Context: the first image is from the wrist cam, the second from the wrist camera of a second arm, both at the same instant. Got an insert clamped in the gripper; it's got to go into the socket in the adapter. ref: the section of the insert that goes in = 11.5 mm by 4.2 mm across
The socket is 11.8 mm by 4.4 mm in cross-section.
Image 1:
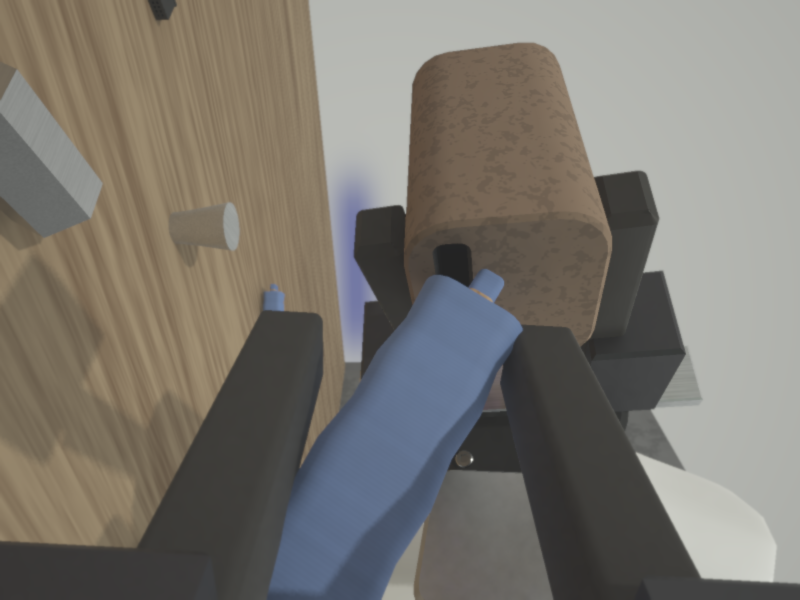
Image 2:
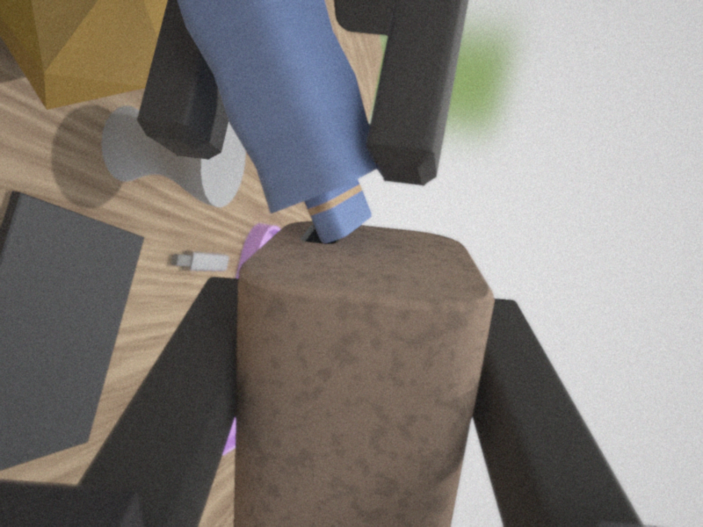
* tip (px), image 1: (482, 292)
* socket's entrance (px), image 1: (454, 274)
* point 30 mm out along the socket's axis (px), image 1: (460, 466)
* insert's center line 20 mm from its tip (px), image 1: (419, 396)
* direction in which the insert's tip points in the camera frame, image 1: [0.50, -0.70, 0.51]
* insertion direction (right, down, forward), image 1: [0.04, -0.78, 0.63]
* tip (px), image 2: (348, 229)
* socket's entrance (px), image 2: (323, 233)
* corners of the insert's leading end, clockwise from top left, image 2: (321, 244), (353, 222), (374, 215), (343, 237)
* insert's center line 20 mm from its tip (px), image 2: (294, 98)
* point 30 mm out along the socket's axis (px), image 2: (339, 21)
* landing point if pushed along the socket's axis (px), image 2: (347, 240)
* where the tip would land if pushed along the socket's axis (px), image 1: (481, 284)
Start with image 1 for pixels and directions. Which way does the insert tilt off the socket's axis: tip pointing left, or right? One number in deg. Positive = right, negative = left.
+28
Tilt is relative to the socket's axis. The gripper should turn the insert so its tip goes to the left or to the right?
So the tip goes to the left.
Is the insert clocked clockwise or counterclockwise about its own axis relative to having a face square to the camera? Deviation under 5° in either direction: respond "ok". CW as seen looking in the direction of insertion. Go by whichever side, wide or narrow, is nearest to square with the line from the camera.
ok
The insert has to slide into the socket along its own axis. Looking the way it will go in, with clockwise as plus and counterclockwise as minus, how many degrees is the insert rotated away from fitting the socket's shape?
+21°
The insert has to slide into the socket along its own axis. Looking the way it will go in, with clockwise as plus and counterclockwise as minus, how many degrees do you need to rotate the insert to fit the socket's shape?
-21°
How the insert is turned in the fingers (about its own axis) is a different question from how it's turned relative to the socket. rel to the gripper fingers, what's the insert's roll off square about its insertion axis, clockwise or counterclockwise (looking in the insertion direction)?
clockwise
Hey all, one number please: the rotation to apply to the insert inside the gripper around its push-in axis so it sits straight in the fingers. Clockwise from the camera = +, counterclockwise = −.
-9°
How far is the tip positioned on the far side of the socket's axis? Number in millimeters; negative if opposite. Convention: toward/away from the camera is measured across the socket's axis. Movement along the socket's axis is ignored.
+2.7
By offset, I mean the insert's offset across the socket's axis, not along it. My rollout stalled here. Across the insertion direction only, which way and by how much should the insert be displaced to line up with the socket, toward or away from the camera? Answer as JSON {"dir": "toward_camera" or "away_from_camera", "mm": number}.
{"dir": "toward_camera", "mm": 2.7}
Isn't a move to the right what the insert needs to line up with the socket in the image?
No
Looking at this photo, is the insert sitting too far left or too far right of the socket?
It's sitting too far right.
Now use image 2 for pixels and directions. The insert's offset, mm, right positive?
3.8 mm
